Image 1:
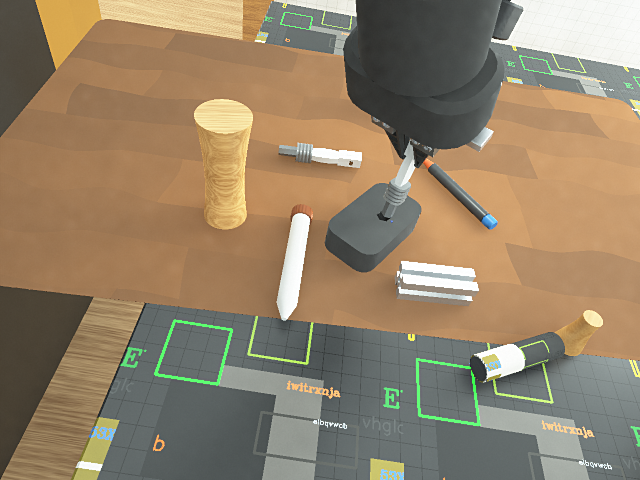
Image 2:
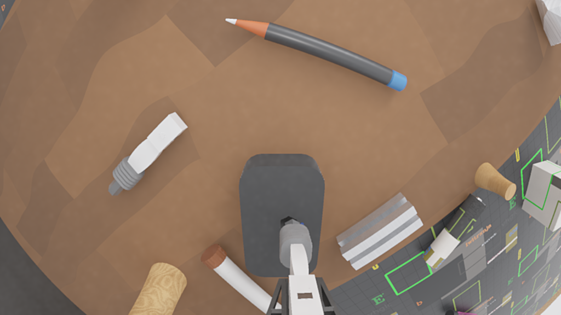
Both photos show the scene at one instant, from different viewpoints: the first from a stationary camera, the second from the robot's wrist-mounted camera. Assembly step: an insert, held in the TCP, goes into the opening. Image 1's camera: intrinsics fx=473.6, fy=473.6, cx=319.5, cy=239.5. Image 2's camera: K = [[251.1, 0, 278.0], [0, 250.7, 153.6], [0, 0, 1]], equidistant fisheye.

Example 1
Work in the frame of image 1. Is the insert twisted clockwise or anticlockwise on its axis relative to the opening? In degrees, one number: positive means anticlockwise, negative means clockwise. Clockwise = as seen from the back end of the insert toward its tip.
0
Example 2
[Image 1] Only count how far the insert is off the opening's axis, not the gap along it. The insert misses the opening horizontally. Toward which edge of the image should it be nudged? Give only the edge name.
left
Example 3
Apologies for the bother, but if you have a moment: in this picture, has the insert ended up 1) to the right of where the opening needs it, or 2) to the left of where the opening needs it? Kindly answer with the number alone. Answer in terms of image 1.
1
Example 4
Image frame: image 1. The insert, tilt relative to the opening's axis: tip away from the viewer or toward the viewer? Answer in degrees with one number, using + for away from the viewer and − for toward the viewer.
-9
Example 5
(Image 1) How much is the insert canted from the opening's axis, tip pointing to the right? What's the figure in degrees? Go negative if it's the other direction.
-4
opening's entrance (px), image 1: [383, 216]
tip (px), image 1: [387, 214]
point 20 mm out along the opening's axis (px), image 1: [389, 198]
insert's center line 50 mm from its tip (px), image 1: [410, 161]
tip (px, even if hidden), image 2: [292, 226]
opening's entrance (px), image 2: [288, 224]
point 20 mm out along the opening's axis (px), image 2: [290, 245]
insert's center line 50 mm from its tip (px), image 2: [299, 279]
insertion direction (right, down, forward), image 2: [0.00, -0.31, 0.95]
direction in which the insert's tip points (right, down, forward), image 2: [-0.01, -0.15, 0.99]
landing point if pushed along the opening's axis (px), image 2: [291, 223]
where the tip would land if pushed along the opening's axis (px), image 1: [386, 217]
